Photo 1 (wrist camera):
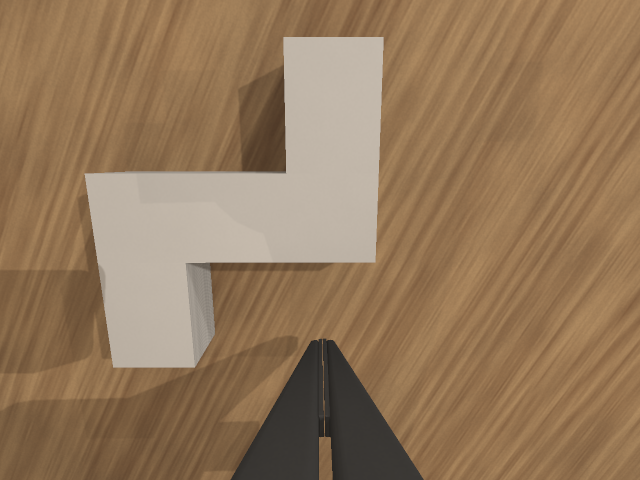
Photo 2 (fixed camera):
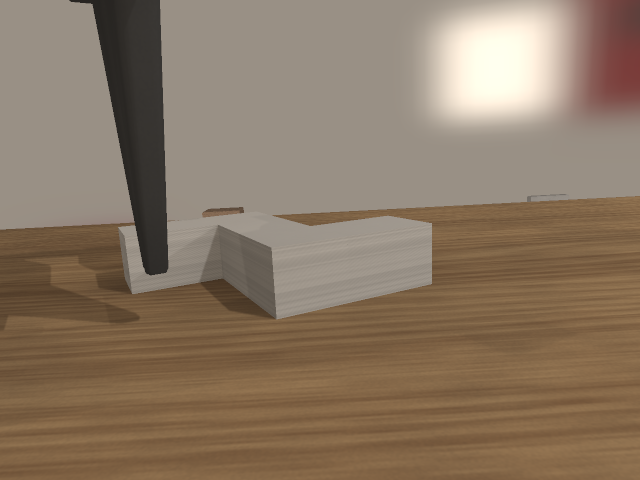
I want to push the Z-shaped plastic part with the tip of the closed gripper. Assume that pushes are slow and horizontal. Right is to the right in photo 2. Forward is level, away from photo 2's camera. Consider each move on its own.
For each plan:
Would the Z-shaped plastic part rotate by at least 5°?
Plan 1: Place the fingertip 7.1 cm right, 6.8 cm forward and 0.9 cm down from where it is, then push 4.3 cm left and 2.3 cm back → No
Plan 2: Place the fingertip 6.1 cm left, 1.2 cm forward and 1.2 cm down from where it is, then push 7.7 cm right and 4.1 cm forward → Yes
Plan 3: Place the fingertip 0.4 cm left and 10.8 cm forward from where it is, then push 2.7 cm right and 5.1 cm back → No
